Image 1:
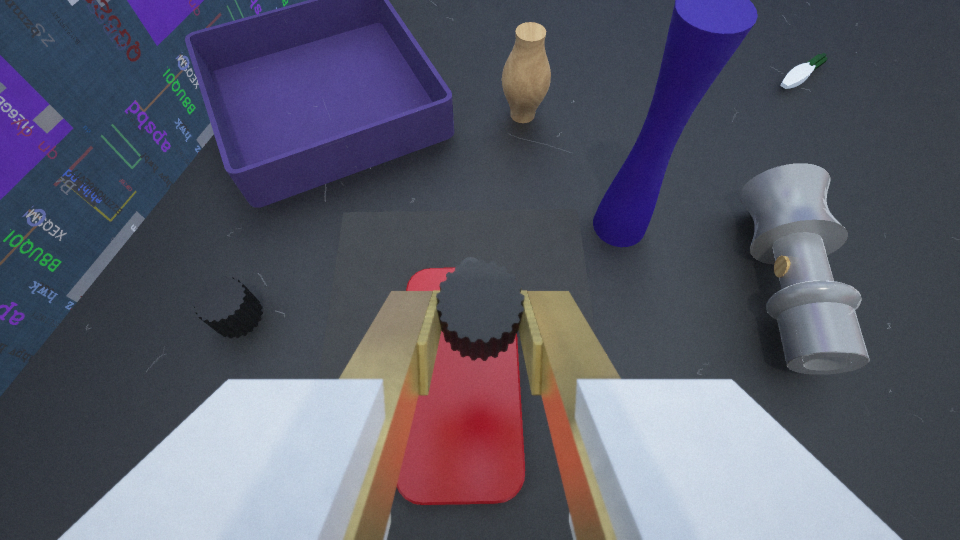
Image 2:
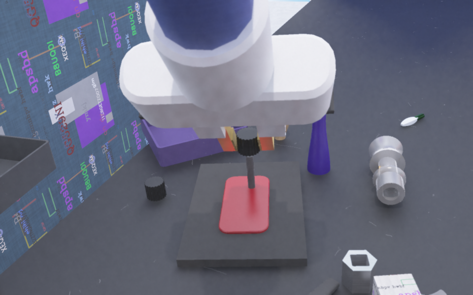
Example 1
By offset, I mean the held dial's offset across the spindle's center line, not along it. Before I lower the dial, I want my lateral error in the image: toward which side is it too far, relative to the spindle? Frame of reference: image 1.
The right.
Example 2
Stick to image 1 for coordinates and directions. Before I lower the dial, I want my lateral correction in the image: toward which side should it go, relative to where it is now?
The left.
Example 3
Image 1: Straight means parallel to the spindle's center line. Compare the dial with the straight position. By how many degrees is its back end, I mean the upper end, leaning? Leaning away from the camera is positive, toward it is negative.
-5°
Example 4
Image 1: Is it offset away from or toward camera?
Toward
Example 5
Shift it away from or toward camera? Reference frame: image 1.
Away
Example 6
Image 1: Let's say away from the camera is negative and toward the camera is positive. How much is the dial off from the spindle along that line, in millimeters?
+30.4 mm
